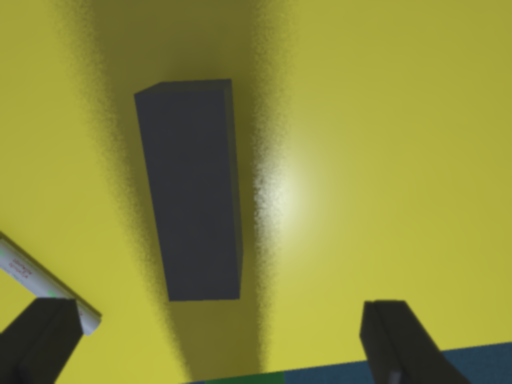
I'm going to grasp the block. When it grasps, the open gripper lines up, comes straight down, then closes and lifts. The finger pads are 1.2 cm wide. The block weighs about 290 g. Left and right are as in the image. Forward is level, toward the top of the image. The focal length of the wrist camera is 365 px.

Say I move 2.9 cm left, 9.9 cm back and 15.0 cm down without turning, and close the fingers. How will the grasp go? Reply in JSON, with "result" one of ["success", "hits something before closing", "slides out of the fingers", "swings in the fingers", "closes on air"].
{"result": "closes on air"}
